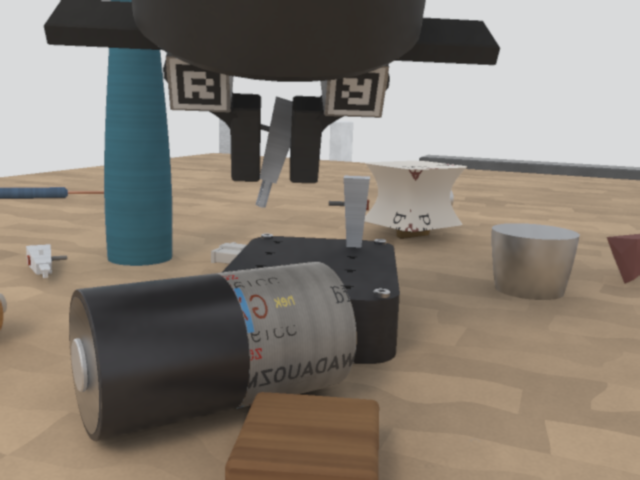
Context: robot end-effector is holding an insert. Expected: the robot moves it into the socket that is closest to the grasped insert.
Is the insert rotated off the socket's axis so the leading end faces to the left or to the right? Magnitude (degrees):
left, 15°
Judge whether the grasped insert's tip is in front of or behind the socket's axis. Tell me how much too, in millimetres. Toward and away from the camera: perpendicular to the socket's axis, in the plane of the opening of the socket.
behind, 2 mm
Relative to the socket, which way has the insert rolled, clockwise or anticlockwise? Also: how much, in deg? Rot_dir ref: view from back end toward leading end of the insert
Hard to tell from this view: somewhere between 5° clockwise and 40° anticlockwise. I'd look again from closer, or from another side.
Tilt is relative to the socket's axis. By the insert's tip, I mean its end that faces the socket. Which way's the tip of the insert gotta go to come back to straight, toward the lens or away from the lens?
Away
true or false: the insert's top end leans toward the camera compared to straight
false
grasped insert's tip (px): (260, 206)
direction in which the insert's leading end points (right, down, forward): [-0.28, 0.95, 0.09]
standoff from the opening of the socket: 20 mm
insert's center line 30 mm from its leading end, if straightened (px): (261, 115)
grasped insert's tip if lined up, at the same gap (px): (261, 207)
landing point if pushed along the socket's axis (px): (259, 265)
